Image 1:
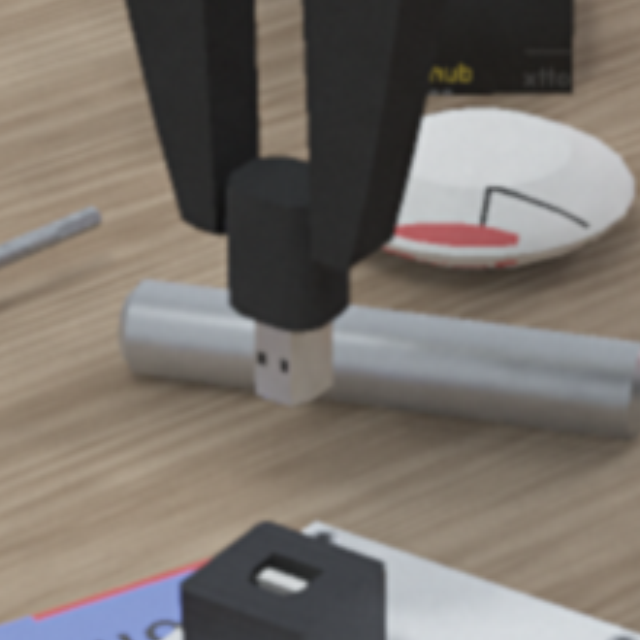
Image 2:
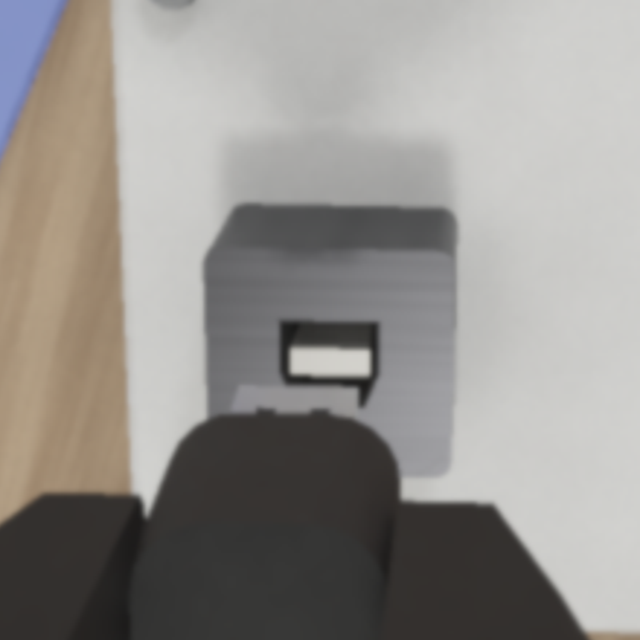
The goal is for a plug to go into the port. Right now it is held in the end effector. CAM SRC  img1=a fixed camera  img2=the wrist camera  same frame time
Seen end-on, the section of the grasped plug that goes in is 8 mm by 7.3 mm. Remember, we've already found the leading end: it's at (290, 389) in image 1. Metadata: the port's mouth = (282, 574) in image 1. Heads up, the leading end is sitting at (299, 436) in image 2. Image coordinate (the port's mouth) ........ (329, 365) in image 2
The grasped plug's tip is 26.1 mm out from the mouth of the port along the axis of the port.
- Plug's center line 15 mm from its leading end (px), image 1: (289, 284)
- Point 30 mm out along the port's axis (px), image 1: (274, 372)
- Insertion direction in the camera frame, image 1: [0.01, 0.85, 0.52]
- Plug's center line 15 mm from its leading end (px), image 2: (281, 519)
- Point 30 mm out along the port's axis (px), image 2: (293, 499)
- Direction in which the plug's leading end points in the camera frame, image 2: [-0.02, -0.32, 0.95]
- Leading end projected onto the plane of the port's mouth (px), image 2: (329, 328)
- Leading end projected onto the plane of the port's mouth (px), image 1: (296, 563)
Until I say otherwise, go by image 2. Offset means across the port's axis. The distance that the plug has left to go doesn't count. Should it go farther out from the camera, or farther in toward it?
Farther out from the camera, 3.0 mm.
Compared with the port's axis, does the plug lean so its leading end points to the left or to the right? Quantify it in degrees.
1° left
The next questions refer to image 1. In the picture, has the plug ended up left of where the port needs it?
No
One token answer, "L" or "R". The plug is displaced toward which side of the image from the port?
R
